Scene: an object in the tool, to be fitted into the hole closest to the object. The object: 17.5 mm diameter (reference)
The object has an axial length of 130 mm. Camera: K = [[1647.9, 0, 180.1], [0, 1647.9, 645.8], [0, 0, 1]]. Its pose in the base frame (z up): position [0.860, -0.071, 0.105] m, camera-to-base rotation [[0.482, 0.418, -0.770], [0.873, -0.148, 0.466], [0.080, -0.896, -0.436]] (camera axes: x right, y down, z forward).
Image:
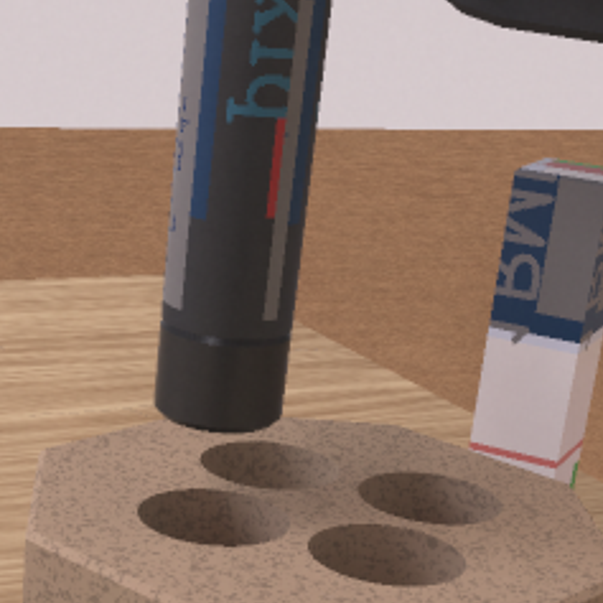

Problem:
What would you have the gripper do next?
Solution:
It's lined up and straight, so guide it straight in.
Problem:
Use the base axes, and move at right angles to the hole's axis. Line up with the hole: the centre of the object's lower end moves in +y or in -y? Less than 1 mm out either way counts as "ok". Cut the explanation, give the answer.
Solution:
ok
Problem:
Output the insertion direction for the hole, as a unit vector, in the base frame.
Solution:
[0.00, 0.00, -1.00]
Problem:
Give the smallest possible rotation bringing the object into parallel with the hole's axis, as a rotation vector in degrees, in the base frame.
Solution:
[0, -1, 0]
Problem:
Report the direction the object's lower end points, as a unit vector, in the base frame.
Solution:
[-0.01, 0.00, -1.00]
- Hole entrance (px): [213, 516]
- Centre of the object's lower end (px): [217, 414]
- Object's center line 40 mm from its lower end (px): [248, 108]
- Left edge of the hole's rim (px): [137, 509]
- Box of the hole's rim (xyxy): [137, 488, 290, 546]
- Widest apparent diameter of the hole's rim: 153 px
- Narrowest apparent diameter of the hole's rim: 56 px
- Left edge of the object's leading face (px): [160, 408]
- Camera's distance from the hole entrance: 23.1 cm
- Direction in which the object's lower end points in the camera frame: [-0.09, 0.89, 0.44]
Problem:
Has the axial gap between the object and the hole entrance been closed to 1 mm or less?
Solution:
No
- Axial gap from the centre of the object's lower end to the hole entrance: 14.8 mm
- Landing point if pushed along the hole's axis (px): [207, 515]
